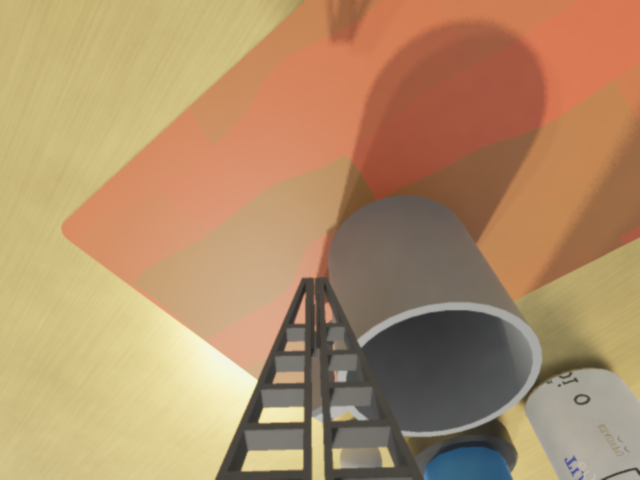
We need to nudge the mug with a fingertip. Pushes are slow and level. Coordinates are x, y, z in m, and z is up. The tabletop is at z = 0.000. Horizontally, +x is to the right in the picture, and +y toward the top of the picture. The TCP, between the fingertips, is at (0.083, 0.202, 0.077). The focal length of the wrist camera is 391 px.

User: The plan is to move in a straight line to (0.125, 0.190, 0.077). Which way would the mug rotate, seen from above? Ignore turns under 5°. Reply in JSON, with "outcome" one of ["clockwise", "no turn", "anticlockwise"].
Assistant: {"outcome": "clockwise"}

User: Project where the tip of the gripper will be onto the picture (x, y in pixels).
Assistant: (422, 305)

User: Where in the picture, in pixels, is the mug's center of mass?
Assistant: (401, 304)

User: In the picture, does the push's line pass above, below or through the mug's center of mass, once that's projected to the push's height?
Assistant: Above it

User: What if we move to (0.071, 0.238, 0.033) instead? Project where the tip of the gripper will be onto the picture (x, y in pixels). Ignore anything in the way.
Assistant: (281, 148)

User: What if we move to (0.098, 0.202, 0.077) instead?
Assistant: (353, 281)

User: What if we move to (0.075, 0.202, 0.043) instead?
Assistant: (295, 233)

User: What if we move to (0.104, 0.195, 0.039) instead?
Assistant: (359, 242)
